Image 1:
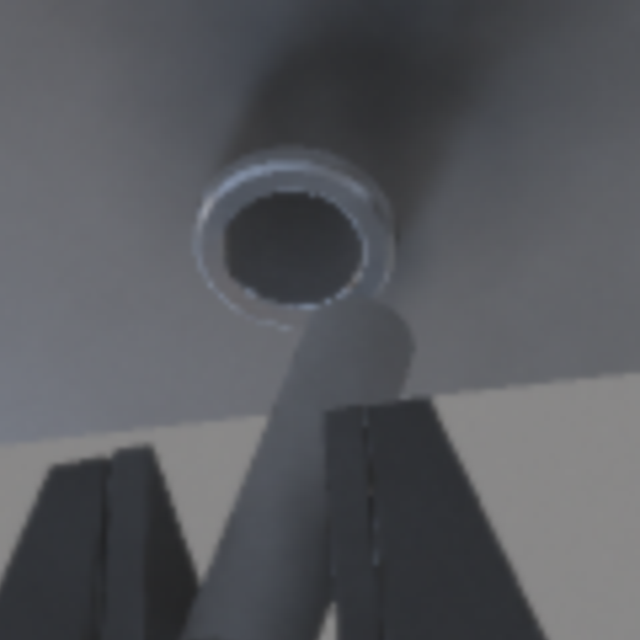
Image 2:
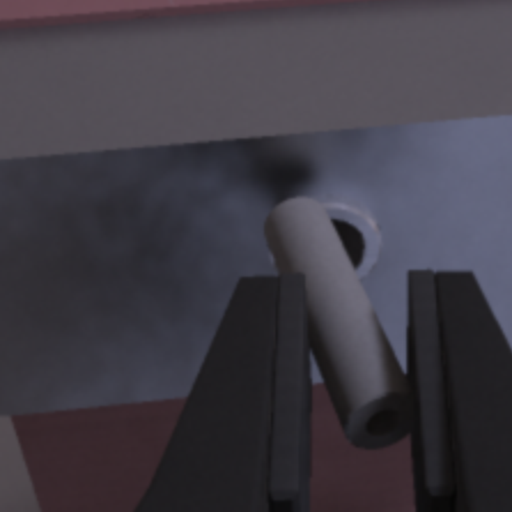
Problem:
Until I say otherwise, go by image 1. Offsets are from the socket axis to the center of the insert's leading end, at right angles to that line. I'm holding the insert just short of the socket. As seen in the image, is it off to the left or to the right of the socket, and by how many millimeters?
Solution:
To the right, 4.7 mm
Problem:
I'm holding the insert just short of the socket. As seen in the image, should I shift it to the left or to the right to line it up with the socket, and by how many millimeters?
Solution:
To the left, 4.7 mm
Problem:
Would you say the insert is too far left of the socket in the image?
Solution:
No
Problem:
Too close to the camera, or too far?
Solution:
Too far.
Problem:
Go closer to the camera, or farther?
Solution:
Closer.
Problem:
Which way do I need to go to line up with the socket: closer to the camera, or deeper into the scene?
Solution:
Closer to the camera.
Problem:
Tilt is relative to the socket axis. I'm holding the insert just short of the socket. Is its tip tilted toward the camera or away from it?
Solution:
Toward the camera.
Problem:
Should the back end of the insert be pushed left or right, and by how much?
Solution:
Right, 10°
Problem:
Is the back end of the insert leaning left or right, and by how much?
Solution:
Left, 10°
